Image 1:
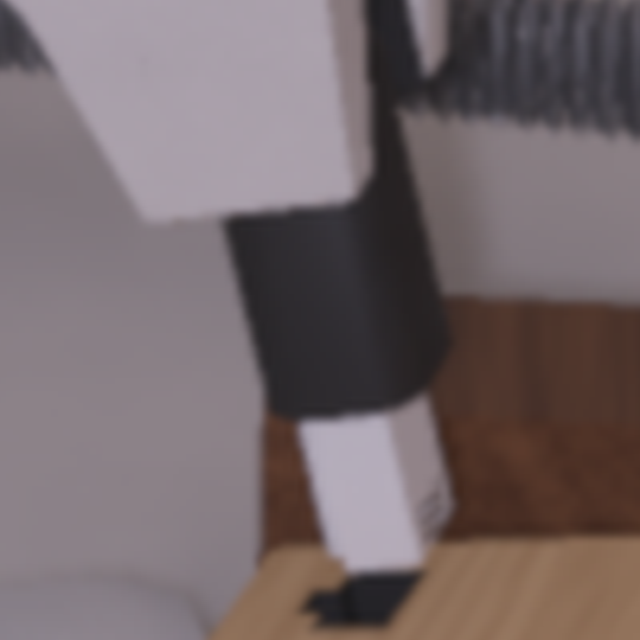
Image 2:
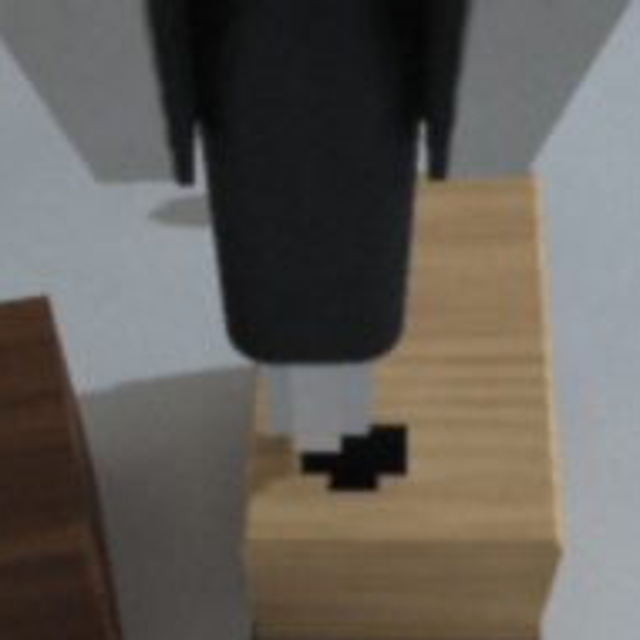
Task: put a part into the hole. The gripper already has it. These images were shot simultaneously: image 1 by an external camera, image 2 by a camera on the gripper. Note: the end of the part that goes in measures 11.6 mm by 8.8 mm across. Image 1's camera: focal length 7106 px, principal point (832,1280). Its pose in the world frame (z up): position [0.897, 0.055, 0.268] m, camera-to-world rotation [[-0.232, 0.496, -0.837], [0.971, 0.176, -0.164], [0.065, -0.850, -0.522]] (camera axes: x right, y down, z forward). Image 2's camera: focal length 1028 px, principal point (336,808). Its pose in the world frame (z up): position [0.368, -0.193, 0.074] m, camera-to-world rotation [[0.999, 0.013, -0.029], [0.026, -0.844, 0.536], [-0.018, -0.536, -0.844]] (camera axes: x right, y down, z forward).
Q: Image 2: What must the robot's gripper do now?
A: Tilt the part's back end 3° further from the camera, pivoting on its leading end. Twist it 3° clockwise, as seen from its back end. Shift the part 4.1 mm to the right and 2.5 mm nearer to the camera. Then push it straight in.
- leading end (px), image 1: (400,540)
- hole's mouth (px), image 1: (368,599)
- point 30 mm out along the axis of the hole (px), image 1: (308,272)
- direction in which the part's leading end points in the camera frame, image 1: [0.19, 0.85, 0.49]
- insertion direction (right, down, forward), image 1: [0.14, 0.87, 0.48]
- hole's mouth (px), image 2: (353,449)
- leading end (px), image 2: (316,411)
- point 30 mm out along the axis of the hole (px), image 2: (351,217)
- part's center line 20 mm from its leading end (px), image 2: (313,268)
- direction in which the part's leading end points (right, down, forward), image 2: [0.00, 0.31, 0.95]
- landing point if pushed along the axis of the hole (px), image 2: (317,433)
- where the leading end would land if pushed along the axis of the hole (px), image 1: (407,578)
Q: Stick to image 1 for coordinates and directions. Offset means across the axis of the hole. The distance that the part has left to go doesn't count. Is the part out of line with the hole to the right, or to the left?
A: right
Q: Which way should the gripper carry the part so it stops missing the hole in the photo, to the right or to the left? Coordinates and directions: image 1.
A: It should carry it to the left.
